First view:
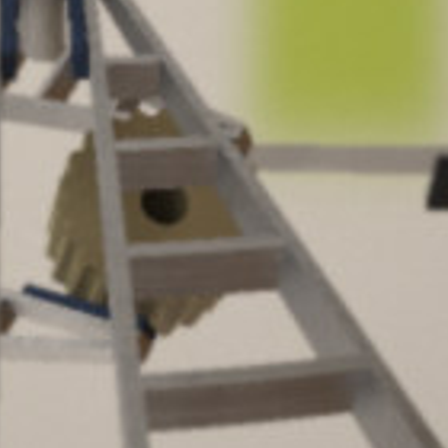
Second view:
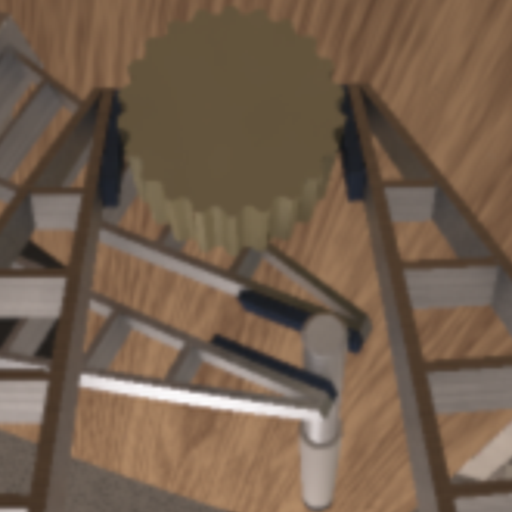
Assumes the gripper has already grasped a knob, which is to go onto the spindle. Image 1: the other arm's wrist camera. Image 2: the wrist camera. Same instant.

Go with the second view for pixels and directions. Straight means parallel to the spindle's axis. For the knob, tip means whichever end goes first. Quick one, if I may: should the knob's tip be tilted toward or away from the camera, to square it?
Toward

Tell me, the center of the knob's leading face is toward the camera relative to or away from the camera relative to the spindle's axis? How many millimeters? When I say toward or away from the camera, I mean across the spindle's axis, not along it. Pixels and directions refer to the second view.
29.3 mm away

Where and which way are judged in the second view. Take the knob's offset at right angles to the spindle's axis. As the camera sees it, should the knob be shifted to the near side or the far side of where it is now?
the near side

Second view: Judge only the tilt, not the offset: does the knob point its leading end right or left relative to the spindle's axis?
left

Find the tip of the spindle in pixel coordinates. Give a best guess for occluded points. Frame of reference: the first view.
(43, 47)

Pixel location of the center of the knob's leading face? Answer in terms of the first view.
(164, 202)

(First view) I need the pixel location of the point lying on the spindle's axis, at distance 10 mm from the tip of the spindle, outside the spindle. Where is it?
(44, 83)

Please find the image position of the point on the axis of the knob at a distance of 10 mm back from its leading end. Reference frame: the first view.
(152, 224)

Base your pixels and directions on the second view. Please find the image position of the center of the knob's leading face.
(232, 157)

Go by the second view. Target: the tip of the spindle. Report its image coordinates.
(325, 332)

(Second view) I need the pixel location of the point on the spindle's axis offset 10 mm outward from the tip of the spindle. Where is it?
(325, 311)

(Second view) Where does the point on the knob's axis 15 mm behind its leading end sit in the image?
(231, 123)

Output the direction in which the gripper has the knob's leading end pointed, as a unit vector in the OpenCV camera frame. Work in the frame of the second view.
[-0.01, 0.38, 0.93]

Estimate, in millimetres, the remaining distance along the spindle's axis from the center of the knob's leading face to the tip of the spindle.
6.9 mm

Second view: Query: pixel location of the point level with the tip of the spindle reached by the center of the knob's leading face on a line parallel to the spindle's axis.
(235, 177)

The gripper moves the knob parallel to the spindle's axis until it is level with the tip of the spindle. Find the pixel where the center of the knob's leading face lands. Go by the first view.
(168, 179)

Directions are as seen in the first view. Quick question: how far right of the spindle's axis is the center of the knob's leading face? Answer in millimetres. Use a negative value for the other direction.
20.8

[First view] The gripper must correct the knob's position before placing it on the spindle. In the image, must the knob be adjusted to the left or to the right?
To the left

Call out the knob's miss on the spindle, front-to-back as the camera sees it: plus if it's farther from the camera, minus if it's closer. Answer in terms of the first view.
-24.2 mm

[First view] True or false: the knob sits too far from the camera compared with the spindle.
False
